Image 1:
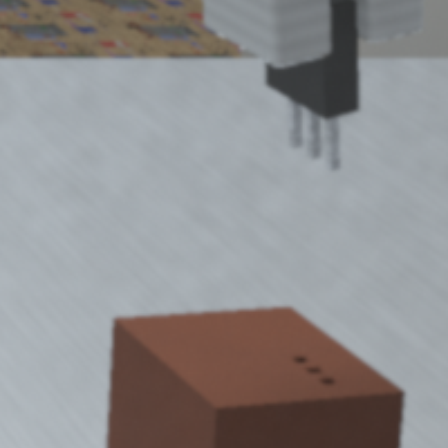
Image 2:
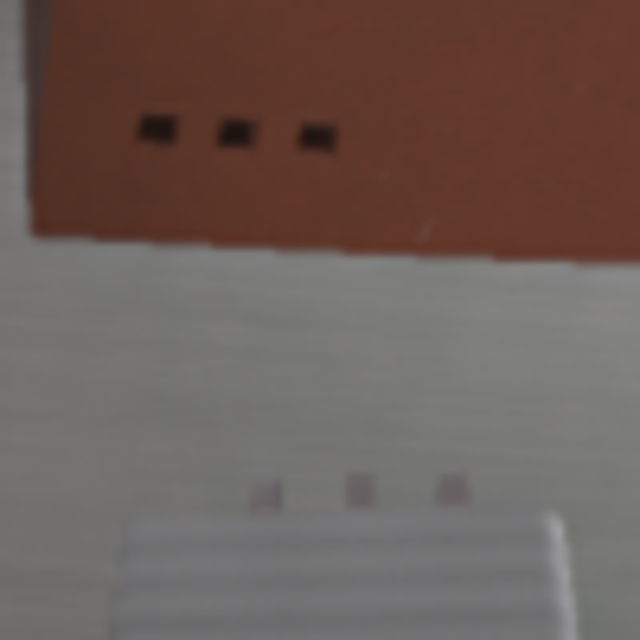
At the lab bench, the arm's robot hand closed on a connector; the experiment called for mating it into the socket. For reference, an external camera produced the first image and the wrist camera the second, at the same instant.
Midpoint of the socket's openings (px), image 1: [315, 369]
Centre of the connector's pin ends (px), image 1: [314, 156]
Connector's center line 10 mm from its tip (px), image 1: [312, 95]
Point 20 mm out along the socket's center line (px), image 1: [325, 243]
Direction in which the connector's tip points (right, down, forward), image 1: [-0.01, 0.89, 0.45]
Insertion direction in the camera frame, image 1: [-0.10, 0.95, 0.29]
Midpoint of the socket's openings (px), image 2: [236, 136]
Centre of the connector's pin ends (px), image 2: [359, 486]
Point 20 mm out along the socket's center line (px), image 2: [262, 345]
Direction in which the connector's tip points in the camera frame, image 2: [-0.01, -0.33, 0.94]
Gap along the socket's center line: 32.4 mm
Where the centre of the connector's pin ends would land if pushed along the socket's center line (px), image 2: [303, 129]
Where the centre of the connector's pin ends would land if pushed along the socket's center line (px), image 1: [299, 361]
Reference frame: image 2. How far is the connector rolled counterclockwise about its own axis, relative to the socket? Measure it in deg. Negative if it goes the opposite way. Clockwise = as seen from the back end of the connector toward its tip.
9
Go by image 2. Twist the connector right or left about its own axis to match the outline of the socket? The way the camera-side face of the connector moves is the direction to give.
Right
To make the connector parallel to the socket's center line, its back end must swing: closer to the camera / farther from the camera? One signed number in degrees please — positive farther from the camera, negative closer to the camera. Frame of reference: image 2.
11
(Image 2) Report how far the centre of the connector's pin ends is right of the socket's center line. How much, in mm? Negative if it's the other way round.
4.3
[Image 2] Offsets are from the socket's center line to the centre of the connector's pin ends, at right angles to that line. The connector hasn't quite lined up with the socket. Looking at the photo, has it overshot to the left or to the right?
It has overshot to the right.
